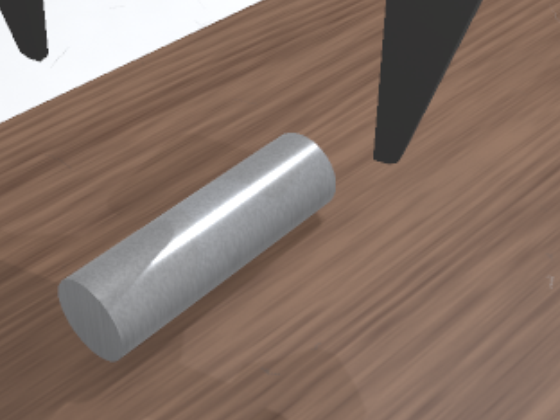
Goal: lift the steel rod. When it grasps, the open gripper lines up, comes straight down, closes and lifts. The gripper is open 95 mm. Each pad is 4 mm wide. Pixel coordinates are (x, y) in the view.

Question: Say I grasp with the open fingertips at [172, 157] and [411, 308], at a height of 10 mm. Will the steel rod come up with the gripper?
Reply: Yes
